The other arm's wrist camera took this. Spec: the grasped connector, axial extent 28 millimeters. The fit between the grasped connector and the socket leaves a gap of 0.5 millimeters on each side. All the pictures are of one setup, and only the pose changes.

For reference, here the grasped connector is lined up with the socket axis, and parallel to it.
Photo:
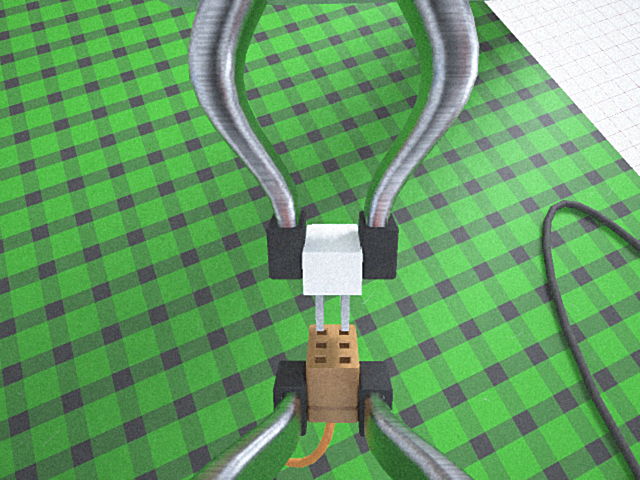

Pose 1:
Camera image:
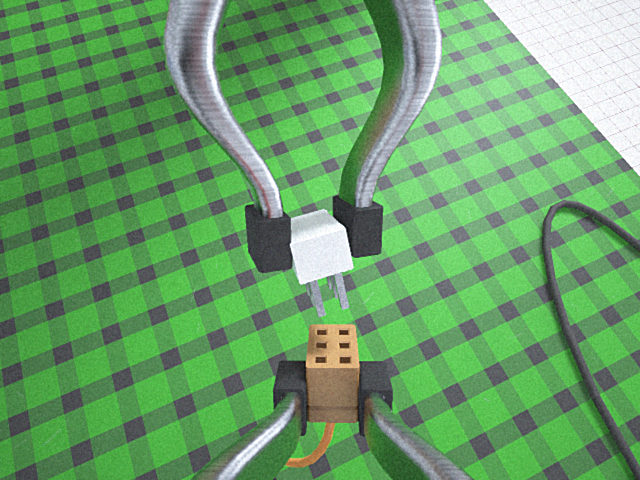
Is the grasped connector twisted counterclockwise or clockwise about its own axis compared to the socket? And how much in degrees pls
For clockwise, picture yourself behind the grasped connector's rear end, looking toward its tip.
Counterclockwise, 15 degrees

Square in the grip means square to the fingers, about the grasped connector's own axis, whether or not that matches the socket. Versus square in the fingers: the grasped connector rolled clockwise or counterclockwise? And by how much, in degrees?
Clockwise, 7 degrees

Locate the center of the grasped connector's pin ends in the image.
[327, 300]

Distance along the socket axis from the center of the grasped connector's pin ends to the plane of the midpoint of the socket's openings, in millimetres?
15 mm

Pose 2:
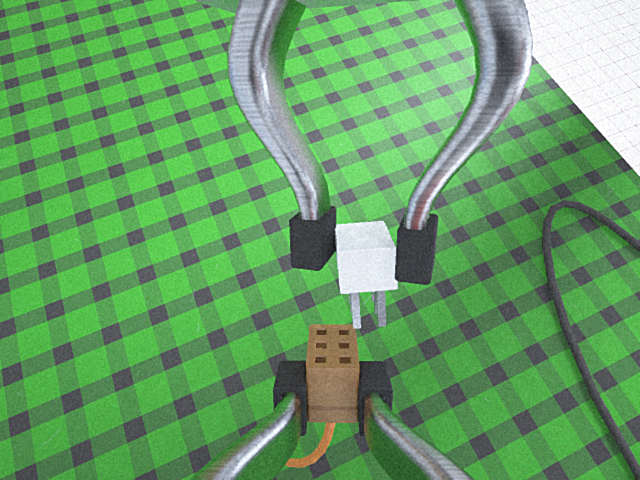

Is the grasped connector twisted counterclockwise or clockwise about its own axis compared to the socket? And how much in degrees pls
Counterclockwise, 2 degrees

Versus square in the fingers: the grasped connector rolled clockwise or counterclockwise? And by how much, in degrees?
Counterclockwise, 19 degrees

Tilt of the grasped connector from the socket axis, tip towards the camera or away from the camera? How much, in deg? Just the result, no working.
0 degrees

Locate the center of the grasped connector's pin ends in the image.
[366, 312]

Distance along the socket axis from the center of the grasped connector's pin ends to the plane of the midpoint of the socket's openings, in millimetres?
12 mm

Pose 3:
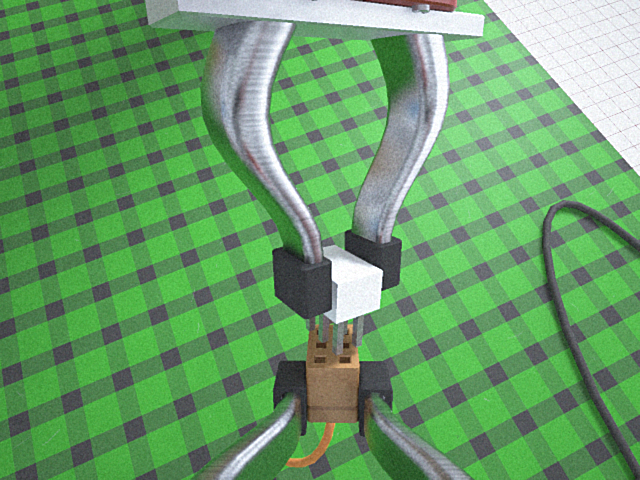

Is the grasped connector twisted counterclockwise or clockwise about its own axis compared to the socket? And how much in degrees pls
Counterclockwise, 35 degrees

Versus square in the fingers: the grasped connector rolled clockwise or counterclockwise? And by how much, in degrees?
Clockwise, 1 degree

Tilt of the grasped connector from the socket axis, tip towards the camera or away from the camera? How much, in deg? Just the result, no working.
0 degrees

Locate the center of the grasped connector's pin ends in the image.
[332, 336]

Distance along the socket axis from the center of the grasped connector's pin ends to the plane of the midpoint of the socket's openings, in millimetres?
3 mm

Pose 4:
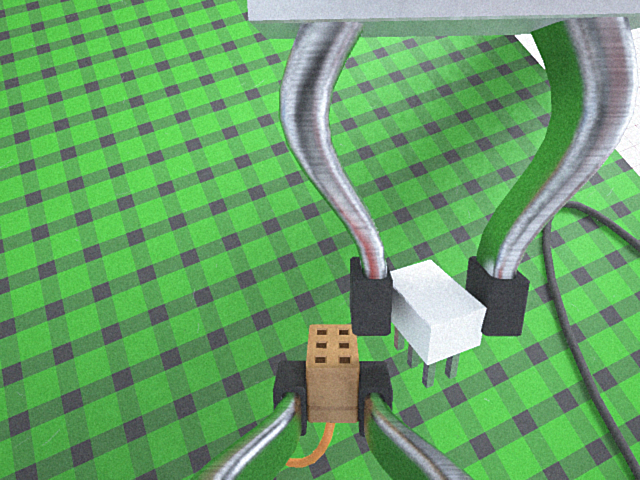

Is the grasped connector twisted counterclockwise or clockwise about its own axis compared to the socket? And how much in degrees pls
Counterclockwise, 23 degrees

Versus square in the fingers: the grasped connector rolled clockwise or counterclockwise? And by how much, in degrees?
Counterclockwise, 23 degrees

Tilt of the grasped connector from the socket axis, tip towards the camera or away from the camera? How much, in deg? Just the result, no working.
Away, 11 degrees

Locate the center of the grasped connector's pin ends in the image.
[423, 360]

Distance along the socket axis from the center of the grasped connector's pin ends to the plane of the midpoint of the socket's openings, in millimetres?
3 mm

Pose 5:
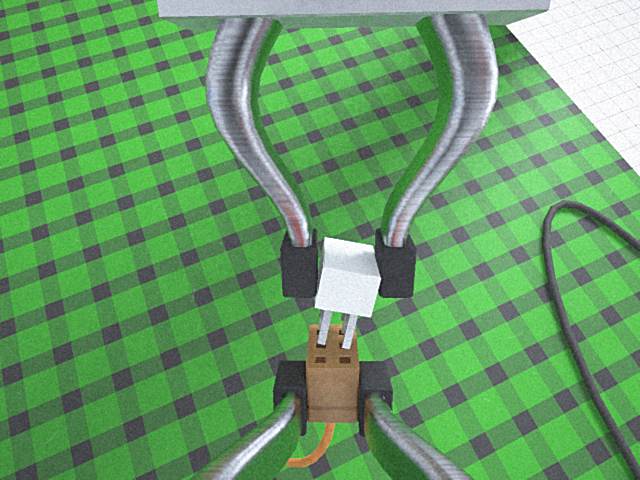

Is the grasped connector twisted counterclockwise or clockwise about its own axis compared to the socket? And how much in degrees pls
0 degrees

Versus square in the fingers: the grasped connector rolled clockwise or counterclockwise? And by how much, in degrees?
0 degrees

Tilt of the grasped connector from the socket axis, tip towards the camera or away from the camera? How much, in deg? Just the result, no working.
0 degrees

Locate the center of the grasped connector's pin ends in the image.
[333, 330]

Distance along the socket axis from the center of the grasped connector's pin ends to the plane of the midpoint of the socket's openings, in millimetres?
6 mm
